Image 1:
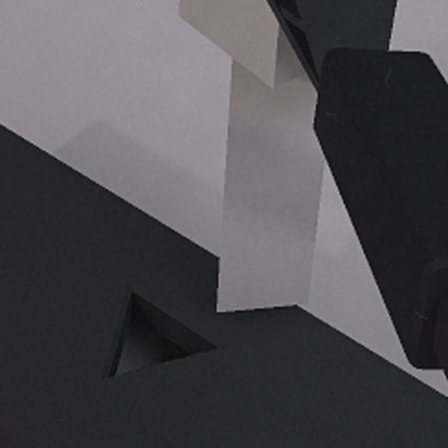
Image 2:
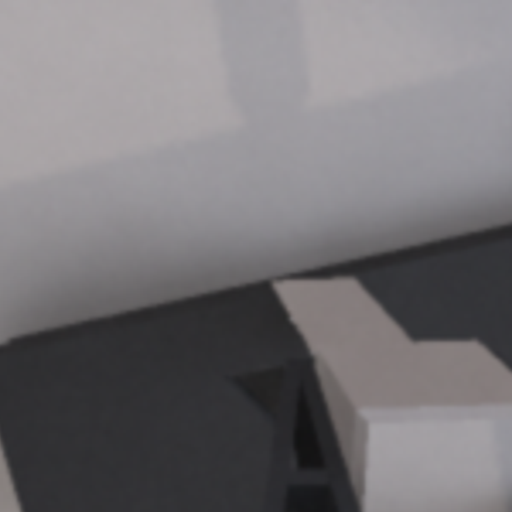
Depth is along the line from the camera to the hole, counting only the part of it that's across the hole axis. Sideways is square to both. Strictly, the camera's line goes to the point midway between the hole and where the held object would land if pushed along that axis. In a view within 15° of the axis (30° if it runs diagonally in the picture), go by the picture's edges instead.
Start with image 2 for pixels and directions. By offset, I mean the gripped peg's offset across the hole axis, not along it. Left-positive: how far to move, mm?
10.1 mm
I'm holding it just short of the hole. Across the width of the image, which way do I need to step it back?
To the left.
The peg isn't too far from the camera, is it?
No, it isn't.
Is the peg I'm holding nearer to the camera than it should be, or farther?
It's nearer than it should be.
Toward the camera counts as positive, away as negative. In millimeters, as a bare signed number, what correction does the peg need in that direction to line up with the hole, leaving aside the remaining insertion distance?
-11.9
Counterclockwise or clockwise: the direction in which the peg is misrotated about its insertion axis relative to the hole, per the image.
clockwise
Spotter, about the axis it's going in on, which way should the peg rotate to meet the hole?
Counterclockwise
